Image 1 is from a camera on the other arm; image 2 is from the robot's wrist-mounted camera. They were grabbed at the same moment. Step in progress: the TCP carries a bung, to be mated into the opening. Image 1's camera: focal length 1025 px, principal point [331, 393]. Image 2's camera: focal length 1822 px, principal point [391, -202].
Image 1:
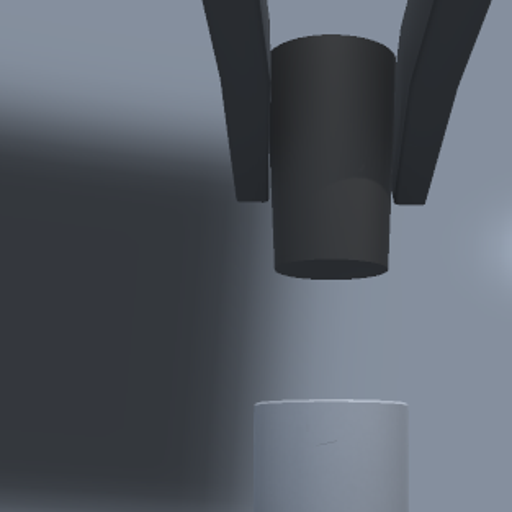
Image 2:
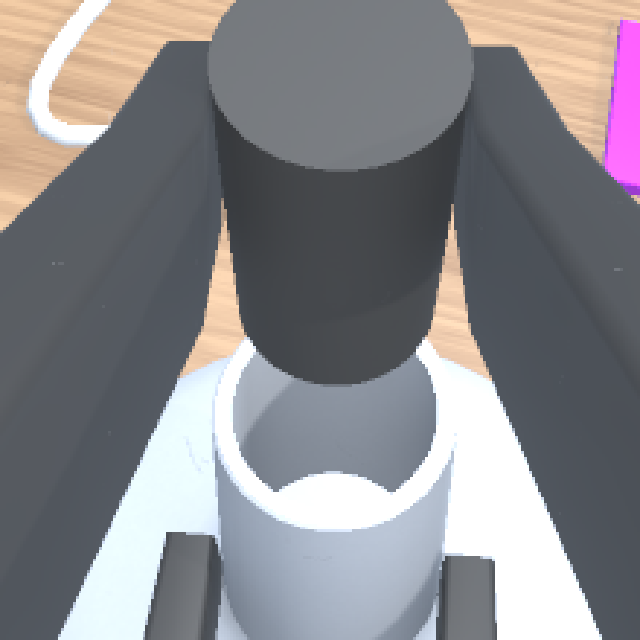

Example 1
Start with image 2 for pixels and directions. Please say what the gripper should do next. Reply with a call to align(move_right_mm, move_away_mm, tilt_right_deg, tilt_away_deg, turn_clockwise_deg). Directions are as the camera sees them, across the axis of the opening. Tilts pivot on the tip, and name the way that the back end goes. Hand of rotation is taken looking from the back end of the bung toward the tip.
align(0.0, 0.1, 0, 0, 0)
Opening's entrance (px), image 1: [331, 403]
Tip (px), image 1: [331, 270]
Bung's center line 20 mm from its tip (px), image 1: [331, 148]
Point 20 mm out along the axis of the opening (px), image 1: [331, 279]
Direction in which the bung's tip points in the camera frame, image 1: [0.00, 1.00, -0.06]
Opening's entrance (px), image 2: [335, 409]
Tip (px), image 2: [336, 294]
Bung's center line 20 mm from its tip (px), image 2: [339, 167]
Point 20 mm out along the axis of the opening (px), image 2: [336, 302]
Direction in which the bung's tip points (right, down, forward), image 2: [-0.03, 0.73, 0.69]
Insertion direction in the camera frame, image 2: [-0.03, 0.73, 0.69]
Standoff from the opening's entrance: 22 mm
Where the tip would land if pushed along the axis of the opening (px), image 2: [335, 410]
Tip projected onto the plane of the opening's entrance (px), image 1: [331, 403]
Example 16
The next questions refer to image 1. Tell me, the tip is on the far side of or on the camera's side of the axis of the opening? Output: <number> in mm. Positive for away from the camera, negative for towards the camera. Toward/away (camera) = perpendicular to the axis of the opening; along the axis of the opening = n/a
0
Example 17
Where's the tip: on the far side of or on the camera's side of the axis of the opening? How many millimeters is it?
0 mm
